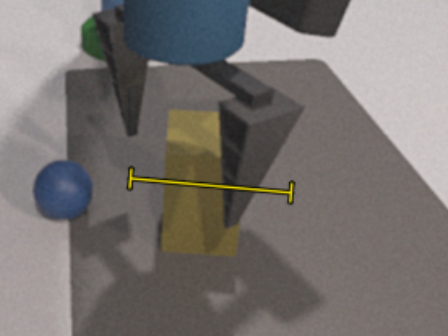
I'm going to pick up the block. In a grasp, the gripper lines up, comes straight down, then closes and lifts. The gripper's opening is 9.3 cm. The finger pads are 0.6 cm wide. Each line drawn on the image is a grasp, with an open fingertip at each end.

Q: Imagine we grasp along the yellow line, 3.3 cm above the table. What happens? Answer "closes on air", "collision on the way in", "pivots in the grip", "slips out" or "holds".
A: holds
